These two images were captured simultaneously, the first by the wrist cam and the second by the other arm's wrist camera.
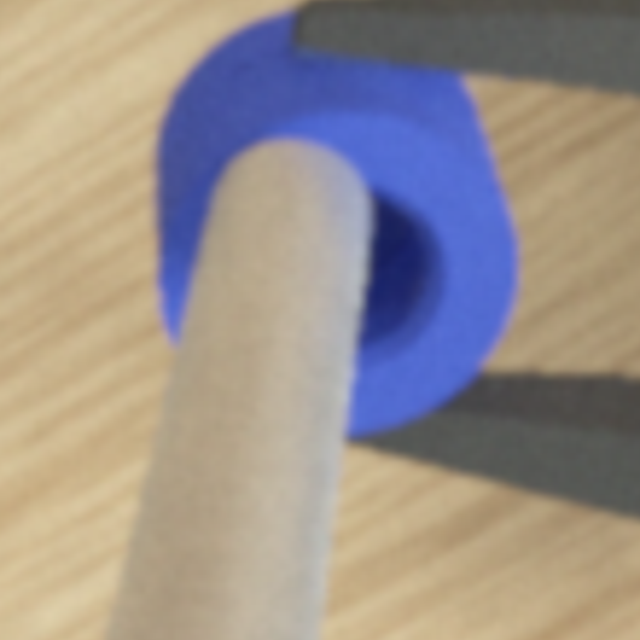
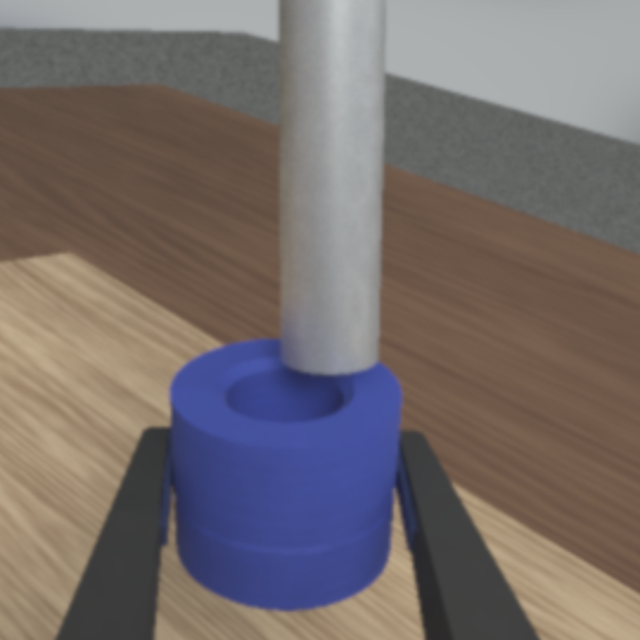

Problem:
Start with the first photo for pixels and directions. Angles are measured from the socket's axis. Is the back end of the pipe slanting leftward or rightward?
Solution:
It slants leftward.
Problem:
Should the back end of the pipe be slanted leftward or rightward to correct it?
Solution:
It should be slanted rightward.
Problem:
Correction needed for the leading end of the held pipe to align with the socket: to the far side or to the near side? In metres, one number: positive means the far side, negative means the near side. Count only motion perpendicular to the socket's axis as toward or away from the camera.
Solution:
0.0080
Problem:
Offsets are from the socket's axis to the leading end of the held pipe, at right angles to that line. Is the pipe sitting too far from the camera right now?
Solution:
No
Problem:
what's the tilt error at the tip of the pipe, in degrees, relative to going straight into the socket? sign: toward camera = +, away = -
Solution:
-2°
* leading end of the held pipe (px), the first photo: (290, 213)
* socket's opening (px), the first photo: (337, 279)
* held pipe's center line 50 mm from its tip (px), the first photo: (235, 513)
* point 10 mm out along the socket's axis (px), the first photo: (346, 333)
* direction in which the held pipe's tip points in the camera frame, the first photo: [0.18, -0.51, 0.84]
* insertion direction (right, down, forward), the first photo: [0.04, -0.52, 0.85]
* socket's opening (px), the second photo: (284, 387)
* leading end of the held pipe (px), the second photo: (329, 358)
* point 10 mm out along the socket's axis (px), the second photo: (285, 321)
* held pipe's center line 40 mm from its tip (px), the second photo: (331, 62)
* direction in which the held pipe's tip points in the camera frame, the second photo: [0.03, 0.95, 0.32]
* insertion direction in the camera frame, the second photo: [0.02, 0.90, 0.44]
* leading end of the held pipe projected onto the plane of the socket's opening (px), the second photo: (328, 368)
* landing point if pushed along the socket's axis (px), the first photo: (289, 204)
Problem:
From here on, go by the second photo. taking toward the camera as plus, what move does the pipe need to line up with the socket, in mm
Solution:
+6.0 mm
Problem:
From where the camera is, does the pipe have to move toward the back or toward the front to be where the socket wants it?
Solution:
front
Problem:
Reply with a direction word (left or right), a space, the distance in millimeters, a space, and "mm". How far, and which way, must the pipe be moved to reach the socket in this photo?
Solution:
left 6.0 mm
